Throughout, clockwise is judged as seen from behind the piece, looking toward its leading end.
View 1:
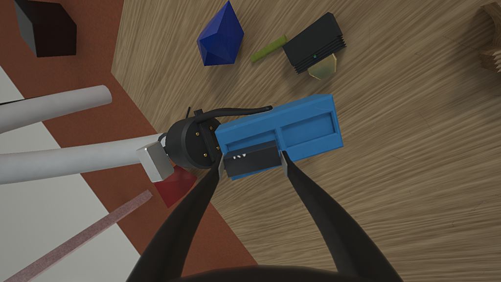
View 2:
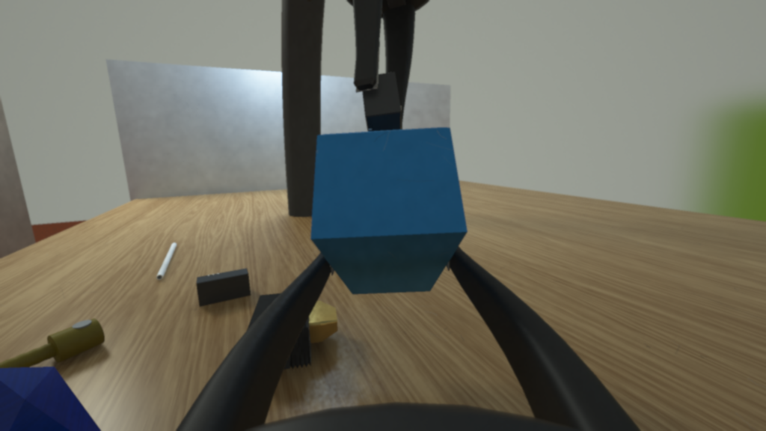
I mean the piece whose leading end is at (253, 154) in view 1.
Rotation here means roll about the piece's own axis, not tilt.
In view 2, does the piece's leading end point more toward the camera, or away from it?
Toward

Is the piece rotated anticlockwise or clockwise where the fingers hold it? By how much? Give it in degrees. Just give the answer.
Anticlockwise, 13°
